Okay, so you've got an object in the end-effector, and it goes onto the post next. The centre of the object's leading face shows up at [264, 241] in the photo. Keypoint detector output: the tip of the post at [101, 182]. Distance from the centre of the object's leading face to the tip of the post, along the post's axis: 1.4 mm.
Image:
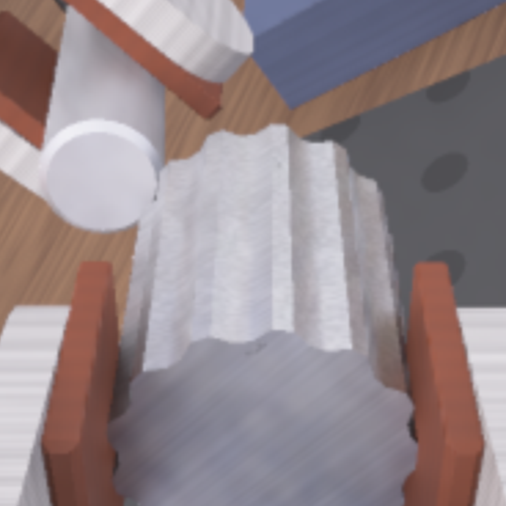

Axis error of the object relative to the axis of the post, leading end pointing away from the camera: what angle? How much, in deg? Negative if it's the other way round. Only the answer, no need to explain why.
-1

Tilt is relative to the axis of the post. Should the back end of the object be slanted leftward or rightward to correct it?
It should be slanted rightward.

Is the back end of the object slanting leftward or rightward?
It slants leftward.

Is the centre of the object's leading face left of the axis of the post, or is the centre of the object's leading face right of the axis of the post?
Right

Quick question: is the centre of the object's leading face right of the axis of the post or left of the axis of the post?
Right

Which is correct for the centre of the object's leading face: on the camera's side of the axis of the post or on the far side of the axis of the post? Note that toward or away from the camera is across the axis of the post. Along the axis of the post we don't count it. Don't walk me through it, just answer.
Far side

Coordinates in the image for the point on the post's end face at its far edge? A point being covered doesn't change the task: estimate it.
[105, 230]

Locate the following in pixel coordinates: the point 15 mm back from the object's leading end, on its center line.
[264, 374]

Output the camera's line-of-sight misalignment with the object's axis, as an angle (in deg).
32

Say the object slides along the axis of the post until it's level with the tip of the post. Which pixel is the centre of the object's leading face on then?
[263, 230]

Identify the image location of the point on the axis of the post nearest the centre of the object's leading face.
[100, 192]

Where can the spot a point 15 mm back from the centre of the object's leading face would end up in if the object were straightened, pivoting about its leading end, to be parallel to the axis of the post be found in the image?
[280, 370]
